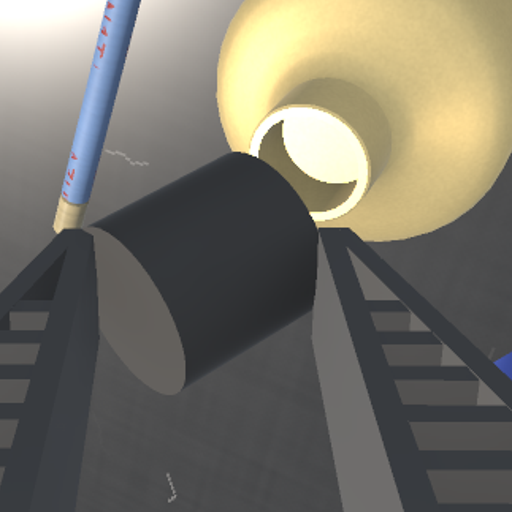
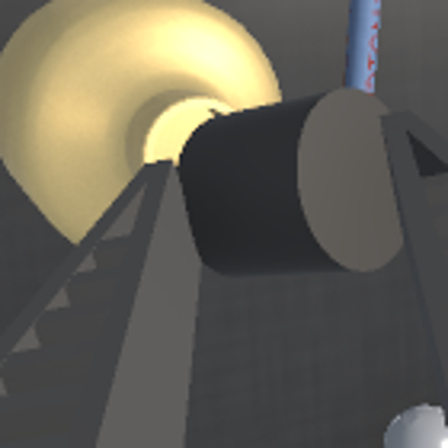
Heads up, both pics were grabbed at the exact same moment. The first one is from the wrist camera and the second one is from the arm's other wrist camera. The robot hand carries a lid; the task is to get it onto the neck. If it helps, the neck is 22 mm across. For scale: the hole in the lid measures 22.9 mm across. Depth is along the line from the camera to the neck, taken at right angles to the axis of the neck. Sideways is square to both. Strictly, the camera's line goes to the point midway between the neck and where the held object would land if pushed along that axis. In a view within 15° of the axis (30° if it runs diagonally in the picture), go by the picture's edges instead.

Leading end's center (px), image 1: (267, 232)
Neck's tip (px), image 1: (307, 165)
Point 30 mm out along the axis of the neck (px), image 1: (237, 248)
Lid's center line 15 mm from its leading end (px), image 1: (188, 277)
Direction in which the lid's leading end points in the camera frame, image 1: [0.80, -0.45, 0.39]
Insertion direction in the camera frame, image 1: [0.45, -0.50, 0.74]
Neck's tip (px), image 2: (199, 155)
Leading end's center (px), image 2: (235, 195)
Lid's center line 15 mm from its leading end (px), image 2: (303, 186)
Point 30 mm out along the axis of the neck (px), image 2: (259, 187)
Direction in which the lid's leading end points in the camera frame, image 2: [-0.69, 0.09, 0.72]
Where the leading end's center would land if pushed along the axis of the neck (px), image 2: (185, 166)
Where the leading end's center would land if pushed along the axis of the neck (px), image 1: (325, 161)

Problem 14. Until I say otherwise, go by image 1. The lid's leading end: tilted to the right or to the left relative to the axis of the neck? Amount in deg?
19° right

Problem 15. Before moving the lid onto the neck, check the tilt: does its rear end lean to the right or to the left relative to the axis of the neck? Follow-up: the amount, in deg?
19° left

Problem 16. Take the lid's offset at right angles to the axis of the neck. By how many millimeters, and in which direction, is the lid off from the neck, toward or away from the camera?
2.7 mm toward the camera

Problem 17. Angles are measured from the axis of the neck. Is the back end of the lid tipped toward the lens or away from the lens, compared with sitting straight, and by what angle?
Away from the lens, 22°

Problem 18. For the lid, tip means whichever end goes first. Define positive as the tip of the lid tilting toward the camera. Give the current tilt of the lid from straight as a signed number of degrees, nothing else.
22

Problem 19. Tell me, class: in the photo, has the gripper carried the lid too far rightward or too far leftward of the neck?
It has carried it too far rightward.

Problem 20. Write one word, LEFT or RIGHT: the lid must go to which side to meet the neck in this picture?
LEFT

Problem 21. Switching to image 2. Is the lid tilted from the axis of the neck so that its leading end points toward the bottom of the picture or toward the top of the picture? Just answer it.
Down

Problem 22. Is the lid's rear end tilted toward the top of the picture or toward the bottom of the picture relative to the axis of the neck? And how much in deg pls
25° up
